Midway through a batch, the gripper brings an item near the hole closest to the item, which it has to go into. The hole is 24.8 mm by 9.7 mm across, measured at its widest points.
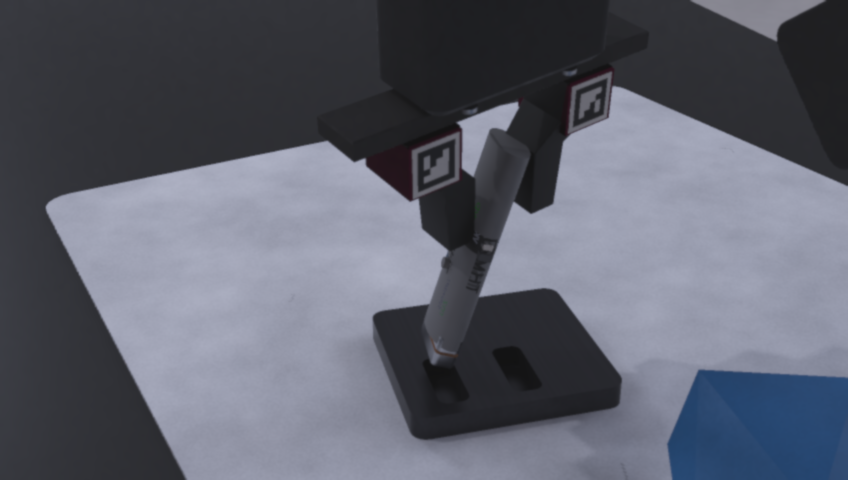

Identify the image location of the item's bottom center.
(436,349)

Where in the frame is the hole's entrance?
(445,379)

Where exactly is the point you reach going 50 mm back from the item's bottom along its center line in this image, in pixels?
(487,204)

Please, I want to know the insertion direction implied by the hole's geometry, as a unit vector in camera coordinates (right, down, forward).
[0.01, 0.89, 0.45]

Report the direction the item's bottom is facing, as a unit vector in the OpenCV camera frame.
[-0.30, 0.89, 0.36]

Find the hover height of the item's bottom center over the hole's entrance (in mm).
7.9 mm

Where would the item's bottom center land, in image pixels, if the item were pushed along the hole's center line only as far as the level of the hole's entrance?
(436,370)

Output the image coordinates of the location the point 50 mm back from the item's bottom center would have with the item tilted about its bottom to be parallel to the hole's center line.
(435,202)

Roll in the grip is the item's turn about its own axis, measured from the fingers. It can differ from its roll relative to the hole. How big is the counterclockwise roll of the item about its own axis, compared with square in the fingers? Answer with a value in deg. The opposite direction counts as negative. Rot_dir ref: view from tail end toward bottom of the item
-28.1

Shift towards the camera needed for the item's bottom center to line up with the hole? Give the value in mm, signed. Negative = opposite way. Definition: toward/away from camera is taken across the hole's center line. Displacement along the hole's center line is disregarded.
5.0

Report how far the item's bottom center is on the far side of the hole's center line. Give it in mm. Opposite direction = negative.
5.0

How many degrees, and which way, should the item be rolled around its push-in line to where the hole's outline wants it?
5.5° counterclockwise.

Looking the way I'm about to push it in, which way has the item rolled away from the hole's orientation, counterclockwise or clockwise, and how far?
Clockwise, 5.5°.

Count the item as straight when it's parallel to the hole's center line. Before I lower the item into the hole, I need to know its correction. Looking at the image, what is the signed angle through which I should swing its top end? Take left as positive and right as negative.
17.8°

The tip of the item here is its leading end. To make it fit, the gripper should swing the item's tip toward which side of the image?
Right

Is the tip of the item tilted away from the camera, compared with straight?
No

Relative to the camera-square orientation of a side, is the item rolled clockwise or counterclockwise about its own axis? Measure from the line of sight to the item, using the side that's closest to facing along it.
counterclockwise
